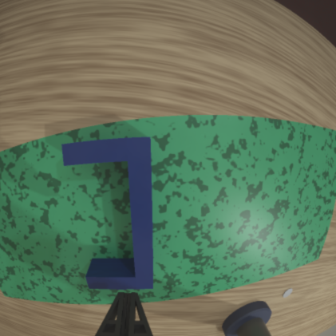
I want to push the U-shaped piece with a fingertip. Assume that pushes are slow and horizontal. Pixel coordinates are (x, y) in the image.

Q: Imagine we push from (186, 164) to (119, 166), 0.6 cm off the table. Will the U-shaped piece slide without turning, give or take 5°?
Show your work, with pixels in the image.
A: In the image, it goes mostly left.
The center of mass is at (126, 219). Projected to the push's height, it's at (127, 215).
The push's line passes above the center of mass.
Pushing left, above the center of mass, turns it counterclockwise.
Answer: No
